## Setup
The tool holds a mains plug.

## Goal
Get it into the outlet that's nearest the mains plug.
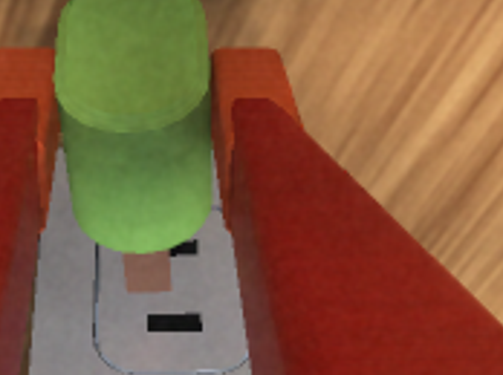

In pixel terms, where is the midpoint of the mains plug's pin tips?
(148, 251)

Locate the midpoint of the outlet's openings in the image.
(173, 284)

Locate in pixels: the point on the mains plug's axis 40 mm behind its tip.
(132, 52)

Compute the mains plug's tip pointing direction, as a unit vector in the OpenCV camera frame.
[0.06, 0.79, 0.61]

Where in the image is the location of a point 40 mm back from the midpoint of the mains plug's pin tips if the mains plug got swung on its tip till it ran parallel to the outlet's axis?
(143, 51)

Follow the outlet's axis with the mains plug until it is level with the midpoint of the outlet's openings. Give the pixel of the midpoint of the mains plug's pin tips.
(149, 273)

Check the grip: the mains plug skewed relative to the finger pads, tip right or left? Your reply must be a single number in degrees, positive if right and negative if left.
3

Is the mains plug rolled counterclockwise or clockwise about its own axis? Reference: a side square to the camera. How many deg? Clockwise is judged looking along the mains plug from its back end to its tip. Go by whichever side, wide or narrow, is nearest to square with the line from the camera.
Clockwise, 3°

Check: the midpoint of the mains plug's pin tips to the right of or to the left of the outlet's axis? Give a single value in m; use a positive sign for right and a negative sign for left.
-0.0035

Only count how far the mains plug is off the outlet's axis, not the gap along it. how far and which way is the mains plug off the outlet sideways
3.5 mm left

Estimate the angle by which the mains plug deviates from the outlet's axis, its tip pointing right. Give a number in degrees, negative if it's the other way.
2

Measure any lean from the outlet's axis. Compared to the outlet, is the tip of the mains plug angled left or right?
Right.

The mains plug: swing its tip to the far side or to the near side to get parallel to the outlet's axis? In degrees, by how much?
0°

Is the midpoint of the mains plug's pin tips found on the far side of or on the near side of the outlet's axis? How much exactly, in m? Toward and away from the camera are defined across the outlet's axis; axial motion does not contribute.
Far side, 0.0018 m
